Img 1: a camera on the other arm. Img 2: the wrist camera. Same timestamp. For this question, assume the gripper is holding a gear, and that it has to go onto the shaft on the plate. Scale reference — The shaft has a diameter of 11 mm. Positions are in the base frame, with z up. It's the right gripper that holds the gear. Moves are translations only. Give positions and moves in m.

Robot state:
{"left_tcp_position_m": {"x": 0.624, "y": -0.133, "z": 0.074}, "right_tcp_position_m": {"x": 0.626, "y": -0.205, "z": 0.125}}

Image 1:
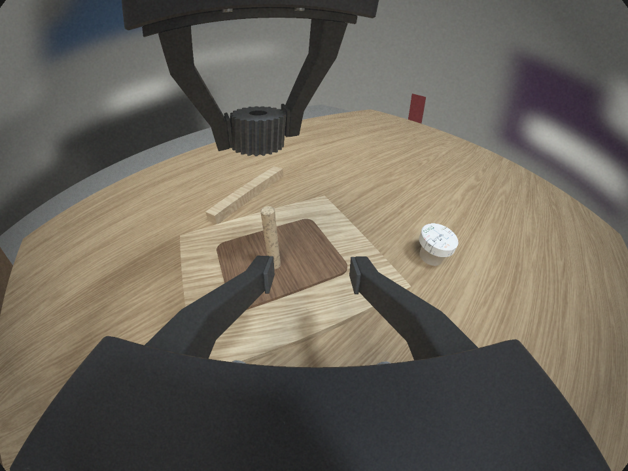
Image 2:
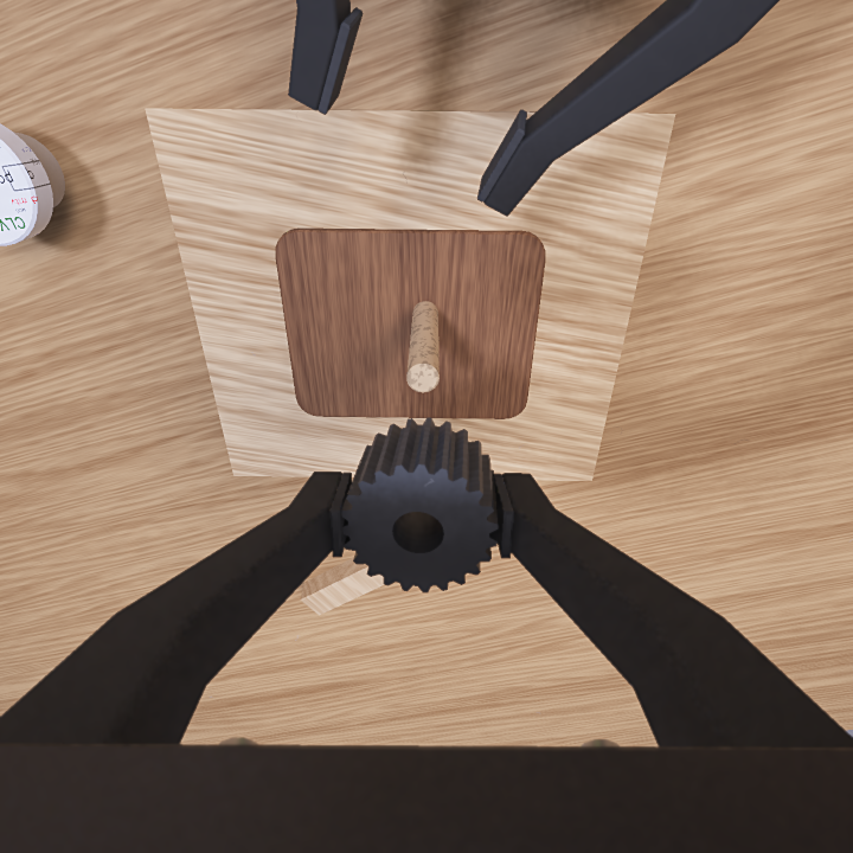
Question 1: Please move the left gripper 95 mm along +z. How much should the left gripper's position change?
{"x": 0.000, "y": 0.000, "z": 0.095}
